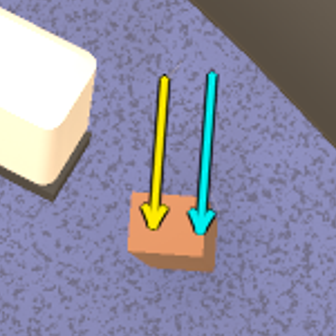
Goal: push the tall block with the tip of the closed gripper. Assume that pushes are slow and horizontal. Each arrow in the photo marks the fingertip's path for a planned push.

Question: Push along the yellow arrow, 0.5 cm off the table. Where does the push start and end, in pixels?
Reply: From [164, 79] to [153, 225]

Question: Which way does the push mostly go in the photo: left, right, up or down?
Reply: down

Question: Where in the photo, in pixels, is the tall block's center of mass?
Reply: [176, 235]

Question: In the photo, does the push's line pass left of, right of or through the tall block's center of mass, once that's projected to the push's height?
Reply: Left of it

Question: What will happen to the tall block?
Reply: It slides, and turns counterclockwise by about 20° (seen from above).
